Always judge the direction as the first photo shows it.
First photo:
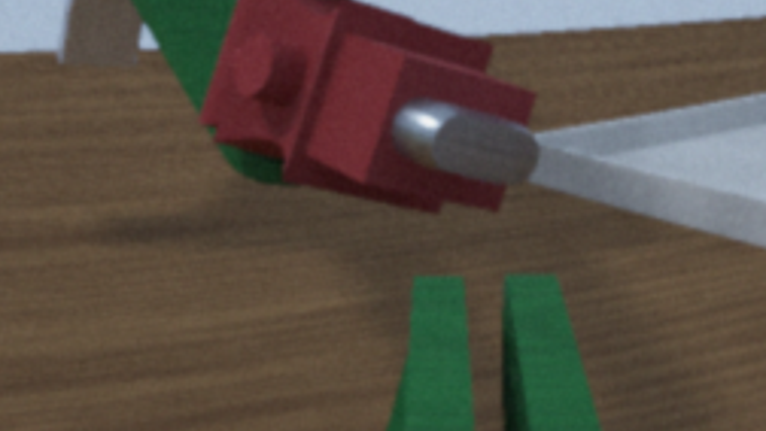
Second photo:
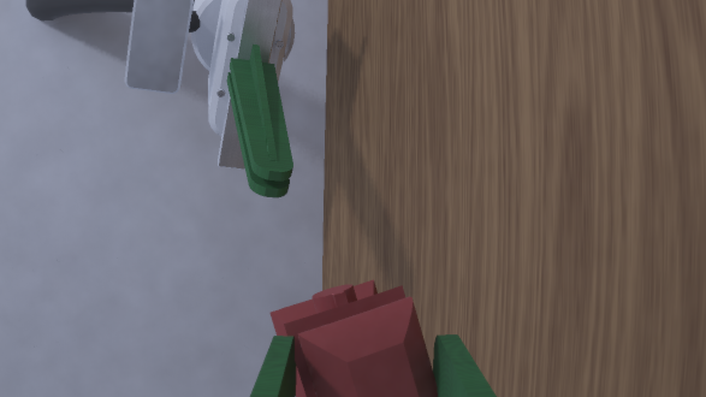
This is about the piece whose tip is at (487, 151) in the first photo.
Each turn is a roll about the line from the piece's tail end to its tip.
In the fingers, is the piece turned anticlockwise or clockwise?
Clockwise
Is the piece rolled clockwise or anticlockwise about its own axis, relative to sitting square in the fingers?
Clockwise
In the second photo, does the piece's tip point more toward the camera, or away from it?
Away
